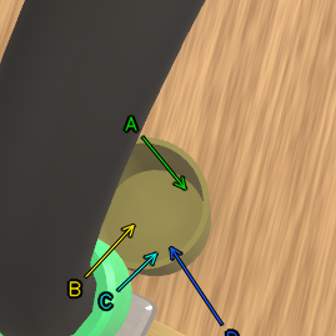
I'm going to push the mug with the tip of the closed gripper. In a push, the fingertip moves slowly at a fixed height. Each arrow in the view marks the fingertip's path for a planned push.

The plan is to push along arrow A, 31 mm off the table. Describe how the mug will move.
It slides, and turns clockwise by about 35° (seen from above).
